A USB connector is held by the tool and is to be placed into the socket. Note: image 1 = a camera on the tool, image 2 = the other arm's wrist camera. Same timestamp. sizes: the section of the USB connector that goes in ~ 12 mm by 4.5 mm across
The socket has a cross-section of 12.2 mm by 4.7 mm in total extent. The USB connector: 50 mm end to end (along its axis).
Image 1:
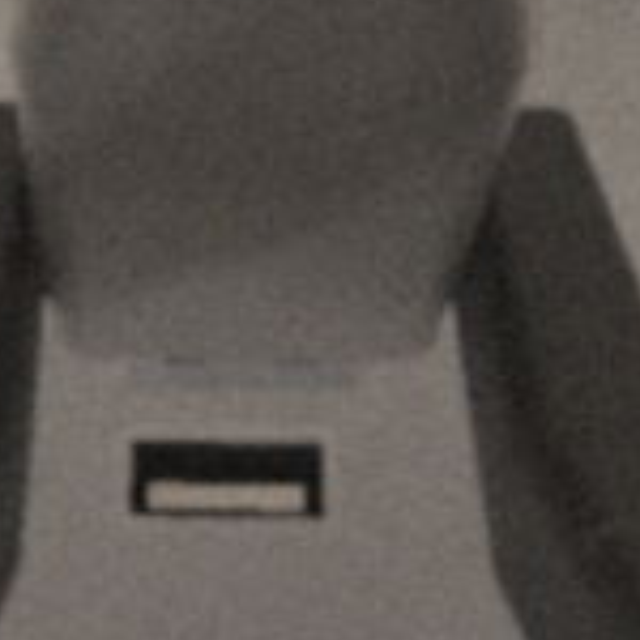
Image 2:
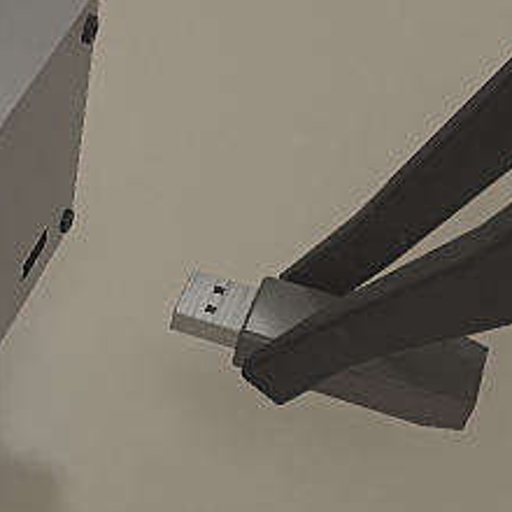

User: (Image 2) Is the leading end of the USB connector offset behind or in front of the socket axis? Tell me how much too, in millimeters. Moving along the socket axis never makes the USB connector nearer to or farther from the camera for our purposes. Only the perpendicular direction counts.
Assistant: in front, 0.1 mm

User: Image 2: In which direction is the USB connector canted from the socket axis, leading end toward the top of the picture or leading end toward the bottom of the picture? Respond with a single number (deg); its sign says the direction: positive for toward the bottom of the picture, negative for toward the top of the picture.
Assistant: 0
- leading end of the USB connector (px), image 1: [238, 347]
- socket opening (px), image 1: [226, 479]
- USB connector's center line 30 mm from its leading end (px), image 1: [257, 121]
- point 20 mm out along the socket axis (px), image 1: [234, 391]
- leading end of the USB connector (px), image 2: [181, 299]
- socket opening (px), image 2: [34, 254]
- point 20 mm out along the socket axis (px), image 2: [137, 285]
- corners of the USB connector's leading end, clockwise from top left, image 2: [193, 269], [189, 287], [169, 329], [173, 311]
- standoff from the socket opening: 28.2 mm
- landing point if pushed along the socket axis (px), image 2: [34, 254]
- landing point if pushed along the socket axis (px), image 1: [227, 479]

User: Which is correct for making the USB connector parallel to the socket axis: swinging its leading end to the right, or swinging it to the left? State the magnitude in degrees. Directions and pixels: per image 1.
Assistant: 0°

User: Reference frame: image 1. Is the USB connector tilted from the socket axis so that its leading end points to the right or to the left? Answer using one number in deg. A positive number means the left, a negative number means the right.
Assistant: 0
